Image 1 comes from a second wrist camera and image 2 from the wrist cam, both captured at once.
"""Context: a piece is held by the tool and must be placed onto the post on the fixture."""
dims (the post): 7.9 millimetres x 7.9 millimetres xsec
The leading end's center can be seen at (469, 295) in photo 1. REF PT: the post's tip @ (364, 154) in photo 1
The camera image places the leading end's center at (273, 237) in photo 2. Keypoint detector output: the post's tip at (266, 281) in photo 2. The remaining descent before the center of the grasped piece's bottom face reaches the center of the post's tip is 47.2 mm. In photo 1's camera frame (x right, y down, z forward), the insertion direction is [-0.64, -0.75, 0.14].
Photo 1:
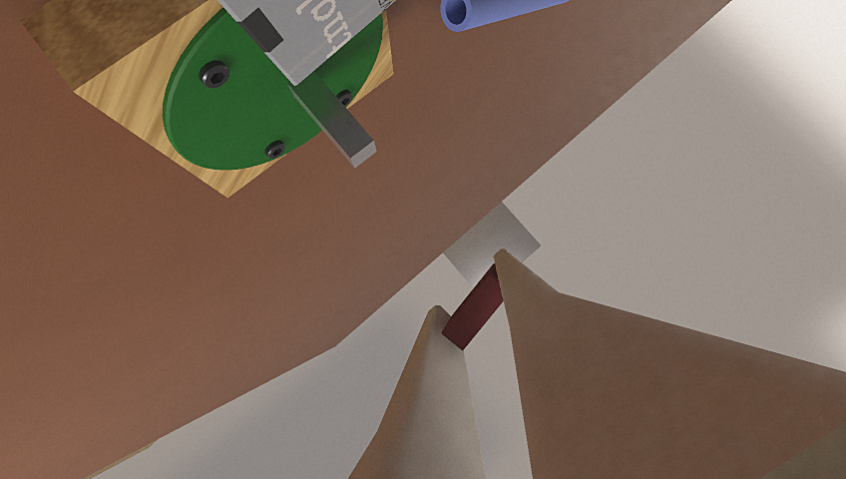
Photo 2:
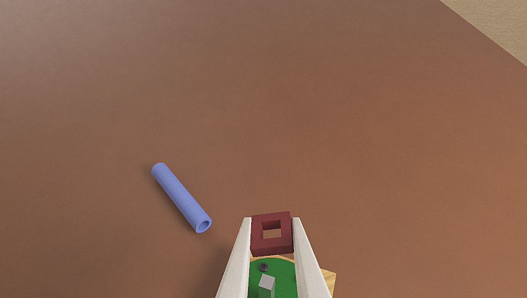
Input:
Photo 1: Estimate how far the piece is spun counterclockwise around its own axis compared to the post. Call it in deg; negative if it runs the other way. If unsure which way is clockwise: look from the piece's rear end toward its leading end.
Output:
19
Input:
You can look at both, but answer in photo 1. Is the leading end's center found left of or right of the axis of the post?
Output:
left
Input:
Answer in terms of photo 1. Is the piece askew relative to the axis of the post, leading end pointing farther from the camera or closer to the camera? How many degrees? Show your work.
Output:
If it were straight, the piece would be seen about 90° from end-on
It's seen about 92° from end-on
Its rear end leans 92 - 90 = 2° farther from the camera, so its leading end points closer to the camera
Answer: 2° closer
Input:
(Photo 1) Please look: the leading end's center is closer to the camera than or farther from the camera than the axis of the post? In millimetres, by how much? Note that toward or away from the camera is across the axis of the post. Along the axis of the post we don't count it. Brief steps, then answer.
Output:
Photo 1: leading end at (469, 295), post at (364, 154)
Photo 2: leading end at (273, 237), post at (266, 281)
Let g be the gap along the axis, d the offset away from photo 1's camera, and s the offset to the right in photo 1
s ≈ -3.0 mm
In photo 1 it looks 44.4 mm out along the axis: 0.93 g + 0.35 d = 44.4
In photo 2 it looks 19.5 mm out along the axis: 0.41 g + 0.89 d + 0.18 s = 19.5
Solving: g = 47.5 mm, d = 0.6 mm
Answer: 0.6 mm farther
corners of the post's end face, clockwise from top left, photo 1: (350, 158), (373, 140), (376, 151), (354, 168)
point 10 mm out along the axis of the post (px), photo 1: (387, 181)
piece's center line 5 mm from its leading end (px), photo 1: (484, 307)
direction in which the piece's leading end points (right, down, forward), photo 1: [-0.78, -0.62, 0.11]
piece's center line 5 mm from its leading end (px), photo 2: (271, 231)
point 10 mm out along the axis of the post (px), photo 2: (266, 273)
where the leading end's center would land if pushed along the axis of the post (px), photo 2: (271, 281)
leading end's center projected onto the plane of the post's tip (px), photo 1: (356, 162)
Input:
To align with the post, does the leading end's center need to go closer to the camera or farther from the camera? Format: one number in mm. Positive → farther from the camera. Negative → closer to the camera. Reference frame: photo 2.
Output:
-0.2
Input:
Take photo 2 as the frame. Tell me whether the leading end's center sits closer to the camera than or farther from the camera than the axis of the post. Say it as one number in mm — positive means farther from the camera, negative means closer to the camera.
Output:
0.2
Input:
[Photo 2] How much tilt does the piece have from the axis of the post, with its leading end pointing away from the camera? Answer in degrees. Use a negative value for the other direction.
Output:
-4
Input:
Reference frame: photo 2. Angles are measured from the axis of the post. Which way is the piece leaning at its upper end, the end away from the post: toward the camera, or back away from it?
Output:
Back away from it
